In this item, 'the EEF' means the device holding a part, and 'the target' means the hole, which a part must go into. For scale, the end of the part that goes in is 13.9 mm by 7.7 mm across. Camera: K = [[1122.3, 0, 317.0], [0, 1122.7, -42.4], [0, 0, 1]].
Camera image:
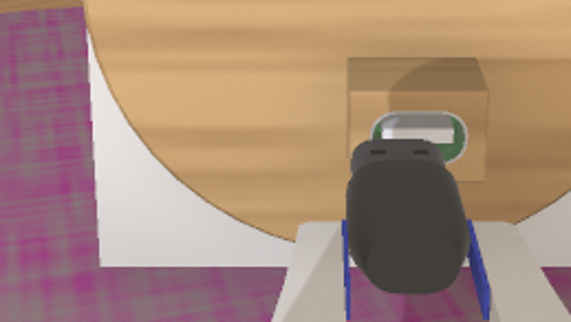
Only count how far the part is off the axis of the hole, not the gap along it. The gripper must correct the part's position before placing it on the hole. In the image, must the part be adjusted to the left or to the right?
To the right
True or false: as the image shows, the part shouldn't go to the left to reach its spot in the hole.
True
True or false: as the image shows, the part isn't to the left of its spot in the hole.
False
